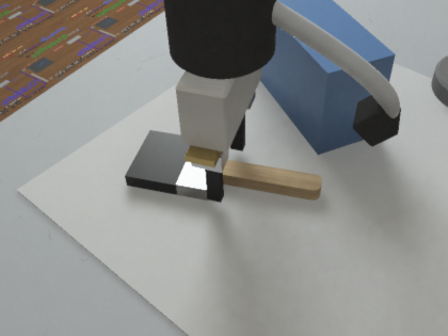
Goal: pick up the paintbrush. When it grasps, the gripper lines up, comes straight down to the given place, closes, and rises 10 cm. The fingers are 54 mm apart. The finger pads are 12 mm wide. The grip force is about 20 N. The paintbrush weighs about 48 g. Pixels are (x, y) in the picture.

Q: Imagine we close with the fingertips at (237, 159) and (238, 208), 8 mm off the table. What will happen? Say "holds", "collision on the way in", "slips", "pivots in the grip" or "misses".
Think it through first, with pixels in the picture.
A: Way in: clear.
The fingers overlap it by 4 mm from their tips.
Width at the pads: 23 mm
Once gripped, the pads press on it head-on.
Weight: about 48 g
Center of mass: (206, 168), 27 mm horizontally from the middle of where it's gripped
The pads can hold that.
Answer: holds
